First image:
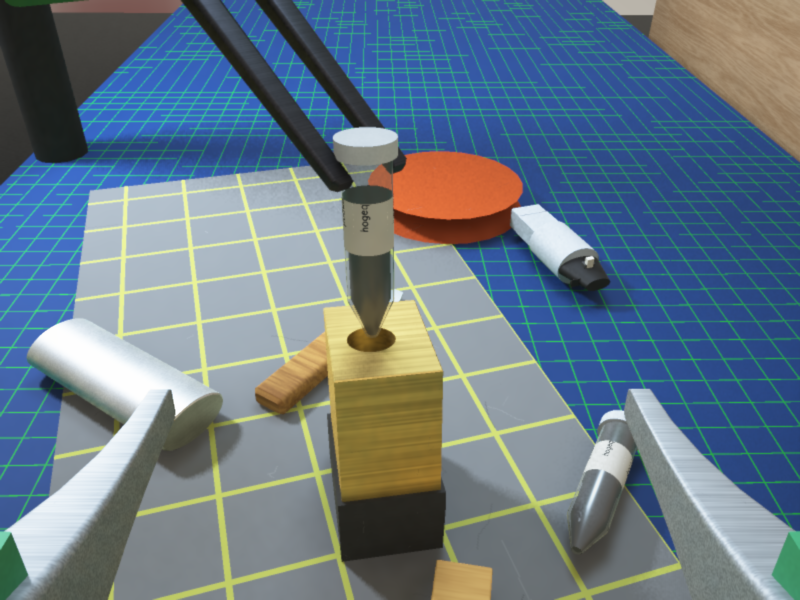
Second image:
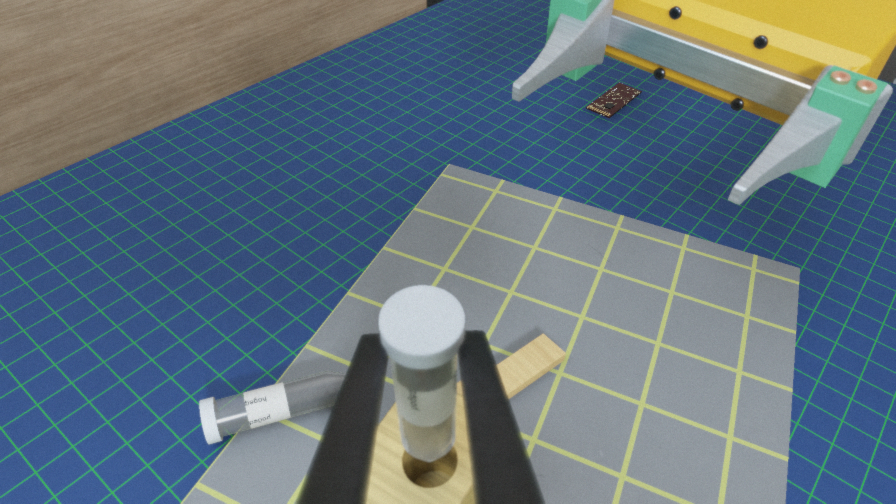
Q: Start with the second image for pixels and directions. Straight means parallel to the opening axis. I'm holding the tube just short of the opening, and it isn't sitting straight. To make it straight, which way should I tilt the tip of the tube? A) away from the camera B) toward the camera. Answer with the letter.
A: A
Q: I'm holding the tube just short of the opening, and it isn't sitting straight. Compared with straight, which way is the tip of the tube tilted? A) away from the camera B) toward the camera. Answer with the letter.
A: B
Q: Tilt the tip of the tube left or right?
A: Right
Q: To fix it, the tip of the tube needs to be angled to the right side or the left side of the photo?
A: It needs to be angled to the right side.
